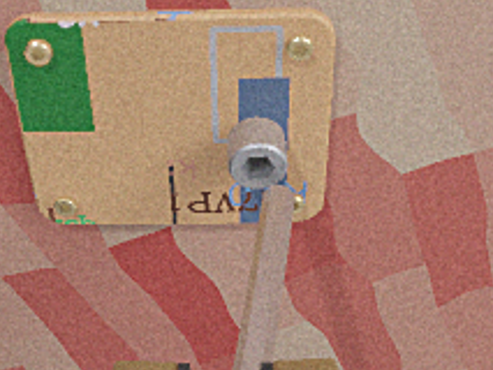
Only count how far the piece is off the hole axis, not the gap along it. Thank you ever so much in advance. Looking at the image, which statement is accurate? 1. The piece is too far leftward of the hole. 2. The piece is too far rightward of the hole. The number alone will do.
2
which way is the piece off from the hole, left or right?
right
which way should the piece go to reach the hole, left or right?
left
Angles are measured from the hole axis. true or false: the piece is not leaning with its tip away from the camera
true
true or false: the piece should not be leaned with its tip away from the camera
false
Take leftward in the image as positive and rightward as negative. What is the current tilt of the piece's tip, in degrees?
-11°
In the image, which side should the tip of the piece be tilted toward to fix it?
Left
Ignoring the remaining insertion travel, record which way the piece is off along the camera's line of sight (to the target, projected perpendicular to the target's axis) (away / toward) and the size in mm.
Away, 3.6 mm
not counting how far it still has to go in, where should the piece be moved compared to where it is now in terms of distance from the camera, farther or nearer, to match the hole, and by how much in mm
nearer, 3.6 mm
